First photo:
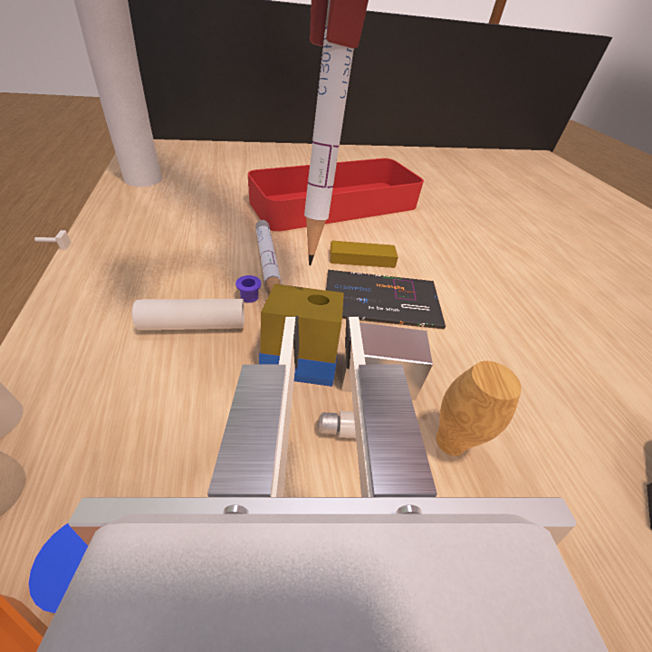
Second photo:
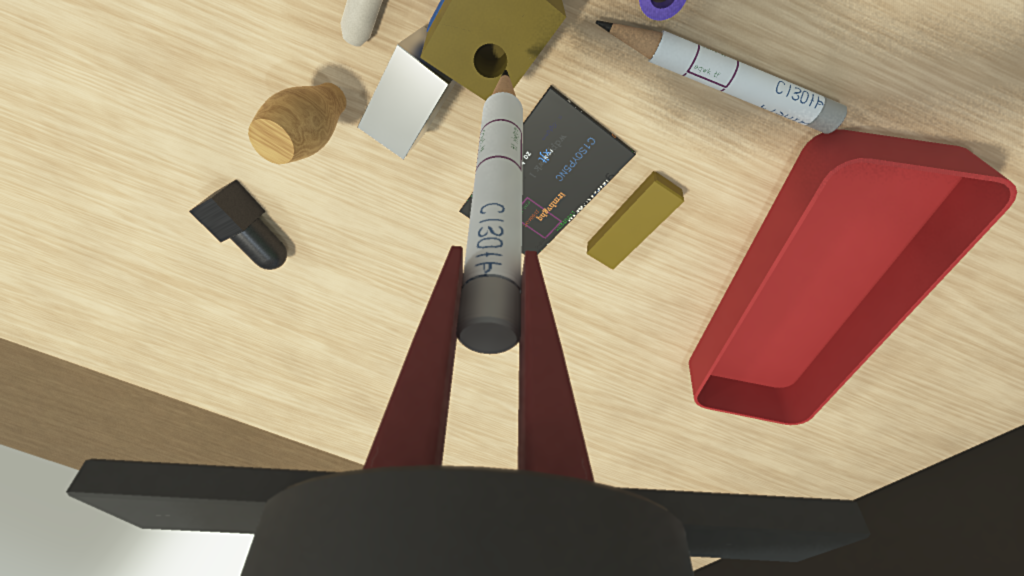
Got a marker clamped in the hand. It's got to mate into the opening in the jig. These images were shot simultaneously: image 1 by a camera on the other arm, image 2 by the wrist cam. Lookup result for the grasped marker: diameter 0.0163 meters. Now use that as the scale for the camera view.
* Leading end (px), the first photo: (309, 265)
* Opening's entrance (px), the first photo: (318, 299)
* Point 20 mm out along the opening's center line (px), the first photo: (321, 275)
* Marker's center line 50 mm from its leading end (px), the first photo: (319, 194)
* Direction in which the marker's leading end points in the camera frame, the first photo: [-0.14, 0.83, 0.54]
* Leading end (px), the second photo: (505, 71)
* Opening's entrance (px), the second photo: (490, 61)
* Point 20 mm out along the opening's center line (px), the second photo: (489, 78)
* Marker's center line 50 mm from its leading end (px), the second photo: (501, 130)
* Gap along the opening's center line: 26 mm
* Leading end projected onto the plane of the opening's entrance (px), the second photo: (505, 48)
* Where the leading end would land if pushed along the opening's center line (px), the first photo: (307, 296)
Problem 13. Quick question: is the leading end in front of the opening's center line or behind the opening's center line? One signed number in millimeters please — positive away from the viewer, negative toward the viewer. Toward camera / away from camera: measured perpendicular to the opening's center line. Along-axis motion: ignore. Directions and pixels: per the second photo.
-6
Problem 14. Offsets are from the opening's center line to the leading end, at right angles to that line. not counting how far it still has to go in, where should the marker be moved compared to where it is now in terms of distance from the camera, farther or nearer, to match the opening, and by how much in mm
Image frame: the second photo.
farther, 6 mm
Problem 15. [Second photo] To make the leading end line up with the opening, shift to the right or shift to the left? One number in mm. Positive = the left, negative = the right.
7
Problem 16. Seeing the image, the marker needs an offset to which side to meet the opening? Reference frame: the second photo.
The left
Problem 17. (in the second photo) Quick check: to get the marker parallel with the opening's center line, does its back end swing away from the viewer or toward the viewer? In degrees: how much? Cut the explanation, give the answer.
Toward, 1°
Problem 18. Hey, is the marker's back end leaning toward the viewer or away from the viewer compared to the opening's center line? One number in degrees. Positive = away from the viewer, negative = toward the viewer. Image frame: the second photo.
1
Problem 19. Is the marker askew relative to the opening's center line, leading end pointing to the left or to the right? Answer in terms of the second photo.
Right
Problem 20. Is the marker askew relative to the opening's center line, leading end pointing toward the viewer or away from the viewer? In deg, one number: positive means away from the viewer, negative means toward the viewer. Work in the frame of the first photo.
1
